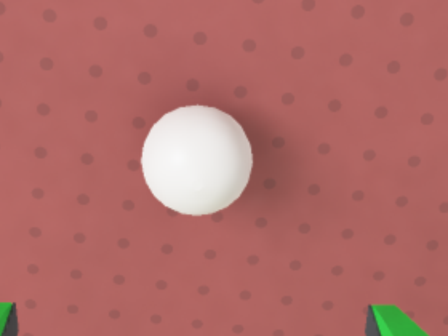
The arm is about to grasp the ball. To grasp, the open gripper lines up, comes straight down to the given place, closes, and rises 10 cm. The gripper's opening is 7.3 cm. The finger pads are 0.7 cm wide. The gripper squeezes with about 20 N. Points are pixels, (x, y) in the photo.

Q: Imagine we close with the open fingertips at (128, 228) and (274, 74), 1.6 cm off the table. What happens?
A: It's held firmly, and lifts cleanly.
